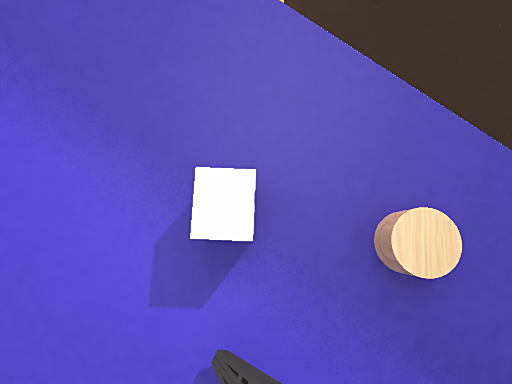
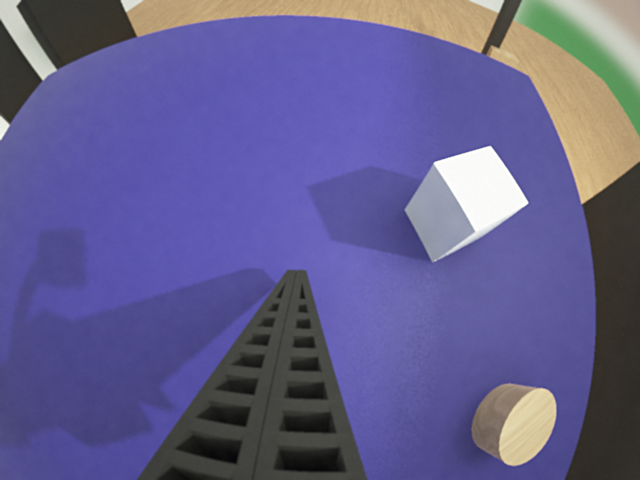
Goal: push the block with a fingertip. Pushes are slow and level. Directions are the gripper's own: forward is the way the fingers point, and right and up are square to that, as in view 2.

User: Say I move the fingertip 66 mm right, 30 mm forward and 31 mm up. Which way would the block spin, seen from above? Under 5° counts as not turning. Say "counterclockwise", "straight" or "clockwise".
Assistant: clockwise

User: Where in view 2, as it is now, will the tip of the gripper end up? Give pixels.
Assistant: (430, 196)

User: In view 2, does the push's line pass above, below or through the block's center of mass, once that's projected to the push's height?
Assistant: Above it
